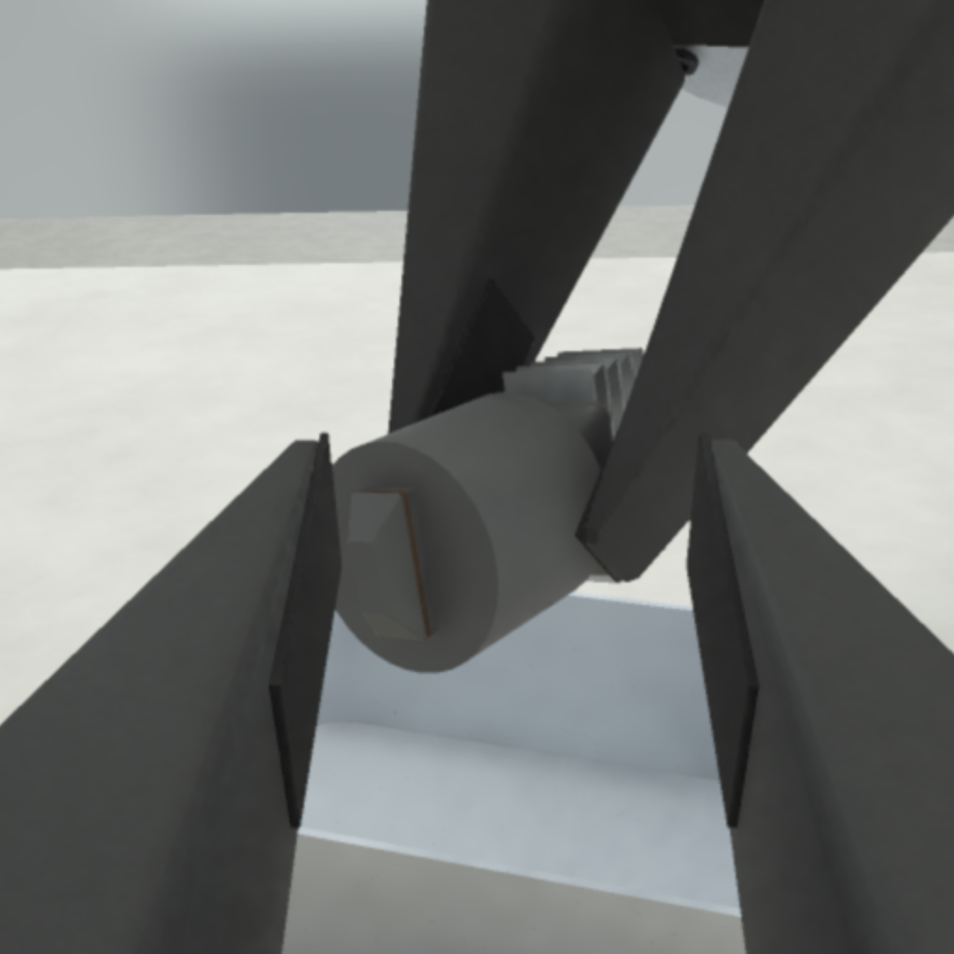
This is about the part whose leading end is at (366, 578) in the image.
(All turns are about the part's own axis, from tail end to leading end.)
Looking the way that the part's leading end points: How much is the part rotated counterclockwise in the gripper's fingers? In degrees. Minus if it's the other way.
-11

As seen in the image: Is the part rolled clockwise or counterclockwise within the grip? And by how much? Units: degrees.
counterclockwise, 11°

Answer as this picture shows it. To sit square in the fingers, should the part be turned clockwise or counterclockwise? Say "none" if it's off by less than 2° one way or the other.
clockwise
